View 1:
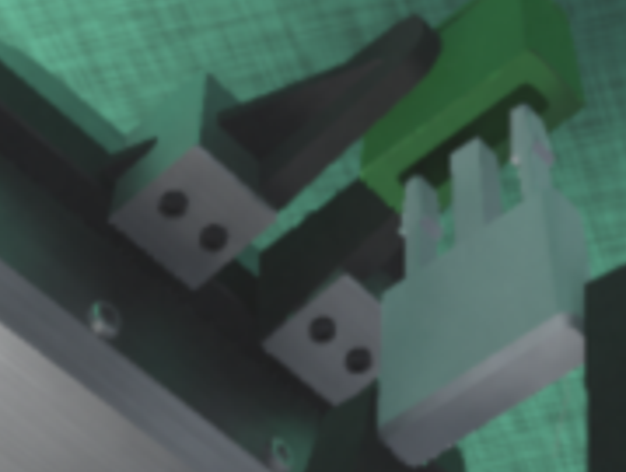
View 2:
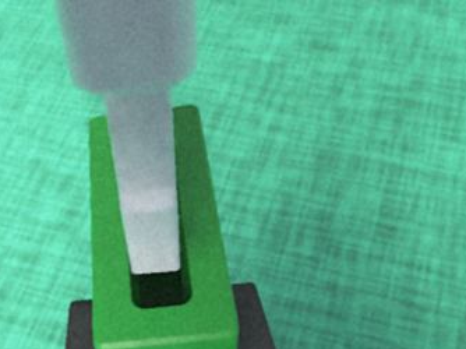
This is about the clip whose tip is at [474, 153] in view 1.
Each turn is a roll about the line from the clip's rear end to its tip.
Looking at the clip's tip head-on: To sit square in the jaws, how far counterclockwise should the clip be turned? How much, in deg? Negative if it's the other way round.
7

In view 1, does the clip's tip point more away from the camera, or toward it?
Away

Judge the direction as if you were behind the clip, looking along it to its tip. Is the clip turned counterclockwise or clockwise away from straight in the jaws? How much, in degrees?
Counterclockwise, 7°

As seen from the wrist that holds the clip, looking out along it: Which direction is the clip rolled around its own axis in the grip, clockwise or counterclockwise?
Counterclockwise

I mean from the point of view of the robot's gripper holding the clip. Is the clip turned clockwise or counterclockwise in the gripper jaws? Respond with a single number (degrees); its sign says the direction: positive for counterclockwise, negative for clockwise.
7

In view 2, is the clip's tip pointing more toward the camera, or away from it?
Away
